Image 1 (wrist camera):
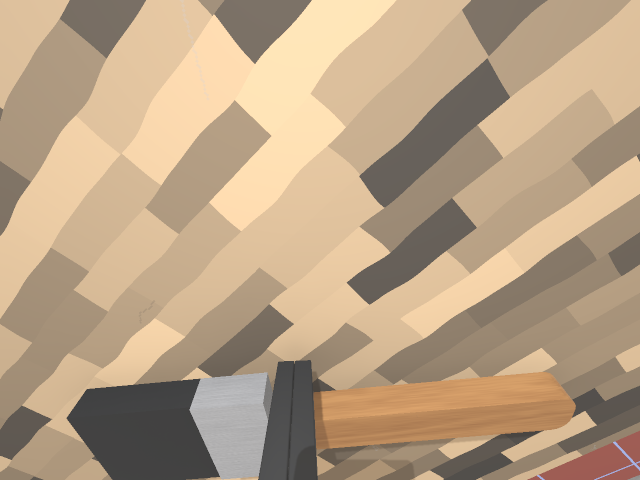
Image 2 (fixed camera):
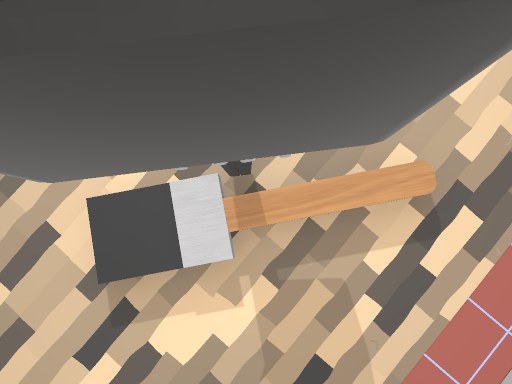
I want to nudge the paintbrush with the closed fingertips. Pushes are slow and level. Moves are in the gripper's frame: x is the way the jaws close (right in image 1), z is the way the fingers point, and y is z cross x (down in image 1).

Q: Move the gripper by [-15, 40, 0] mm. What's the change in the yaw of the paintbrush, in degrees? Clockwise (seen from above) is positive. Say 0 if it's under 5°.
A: 0
